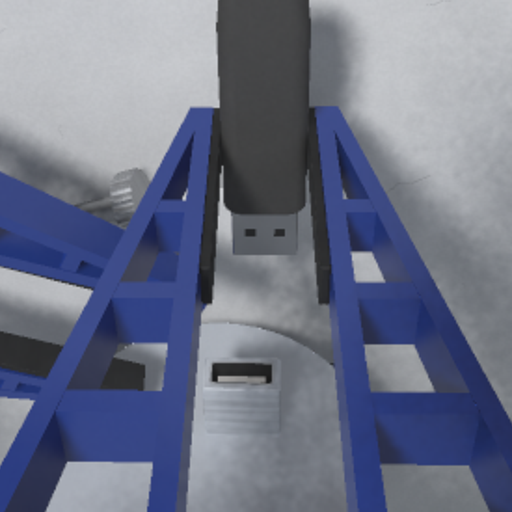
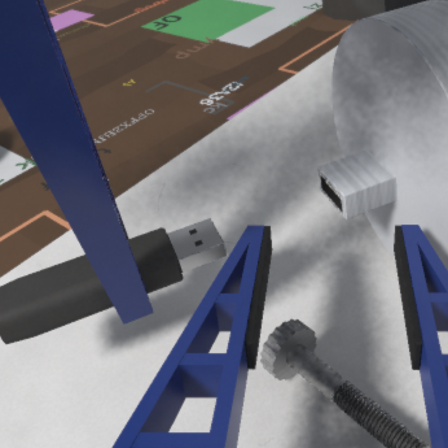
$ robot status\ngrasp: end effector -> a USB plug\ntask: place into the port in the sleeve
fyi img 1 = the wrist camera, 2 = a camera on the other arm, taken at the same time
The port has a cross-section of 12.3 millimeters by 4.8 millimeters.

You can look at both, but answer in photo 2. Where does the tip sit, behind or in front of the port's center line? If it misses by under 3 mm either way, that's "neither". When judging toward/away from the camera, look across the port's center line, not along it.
behind
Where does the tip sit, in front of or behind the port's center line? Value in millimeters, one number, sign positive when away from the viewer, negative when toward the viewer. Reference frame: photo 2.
+6.6
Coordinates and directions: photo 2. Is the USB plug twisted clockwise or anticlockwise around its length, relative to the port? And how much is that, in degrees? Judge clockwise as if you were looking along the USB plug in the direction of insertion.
1 degree anticlockwise
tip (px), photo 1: (264, 247)
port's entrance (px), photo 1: (241, 372)
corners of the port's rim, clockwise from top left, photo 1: (212, 362), (272, 363), (271, 383), (210, 382)
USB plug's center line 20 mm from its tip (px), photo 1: (264, 162)
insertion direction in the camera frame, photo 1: [0.02, 0.85, 0.53]
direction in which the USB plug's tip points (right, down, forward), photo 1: [0.02, 0.85, 0.53]
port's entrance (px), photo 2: (331, 193)
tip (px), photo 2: (219, 236)
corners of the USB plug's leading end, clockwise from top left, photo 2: (210, 217), (224, 242), (227, 256), (214, 230)
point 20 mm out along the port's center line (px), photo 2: (260, 219)
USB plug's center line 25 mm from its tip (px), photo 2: (122, 271)
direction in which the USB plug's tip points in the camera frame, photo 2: [0.90, -0.33, 0.27]
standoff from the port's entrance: 30.4 mm
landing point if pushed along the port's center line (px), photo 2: (324, 197)
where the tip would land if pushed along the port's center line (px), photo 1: (265, 355)
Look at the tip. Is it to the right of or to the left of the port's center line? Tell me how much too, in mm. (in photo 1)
5.0 mm right
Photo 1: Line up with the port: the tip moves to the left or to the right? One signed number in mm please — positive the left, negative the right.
+5.0
